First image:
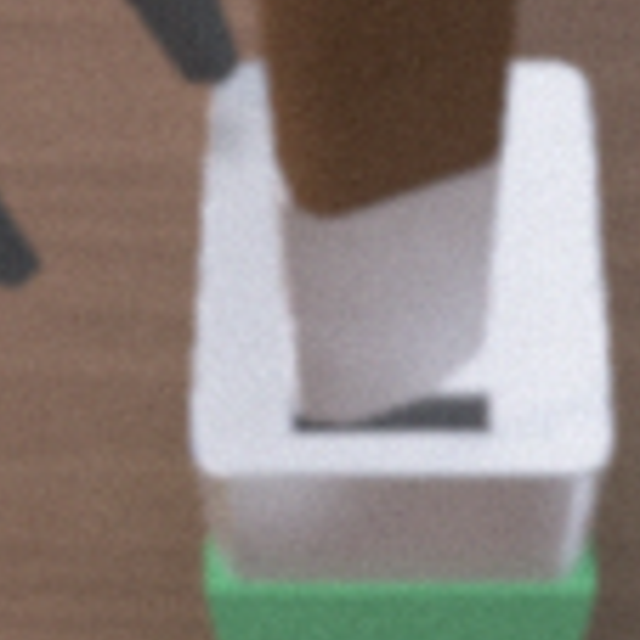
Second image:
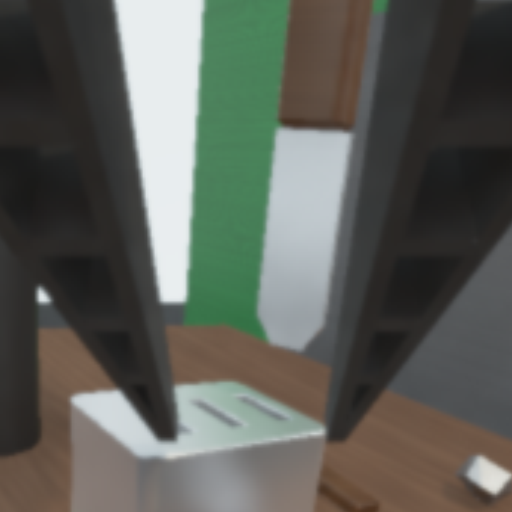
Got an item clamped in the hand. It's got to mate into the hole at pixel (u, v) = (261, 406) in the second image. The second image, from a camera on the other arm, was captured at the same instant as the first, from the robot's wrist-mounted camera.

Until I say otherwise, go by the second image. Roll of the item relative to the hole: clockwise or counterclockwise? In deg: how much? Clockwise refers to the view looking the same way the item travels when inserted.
22° counterclockwise
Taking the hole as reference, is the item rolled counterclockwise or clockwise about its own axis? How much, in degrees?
22° counterclockwise
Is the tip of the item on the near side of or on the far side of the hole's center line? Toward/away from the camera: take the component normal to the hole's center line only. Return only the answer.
far side
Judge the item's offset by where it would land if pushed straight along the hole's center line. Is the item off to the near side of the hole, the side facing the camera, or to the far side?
far
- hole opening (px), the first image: (391, 411)
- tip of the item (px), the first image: (389, 404)
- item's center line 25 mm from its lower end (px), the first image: (389, 308)
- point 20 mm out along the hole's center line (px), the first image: (391, 343)
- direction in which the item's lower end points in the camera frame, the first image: [0.00, 0.55, 0.84]
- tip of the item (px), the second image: (286, 347)
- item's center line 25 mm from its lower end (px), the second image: (297, 259)
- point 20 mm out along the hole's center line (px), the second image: (269, 341)
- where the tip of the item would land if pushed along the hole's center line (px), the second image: (279, 404)
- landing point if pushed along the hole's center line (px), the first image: (389, 462)
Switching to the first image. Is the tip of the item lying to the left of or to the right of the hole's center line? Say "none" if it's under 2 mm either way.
none
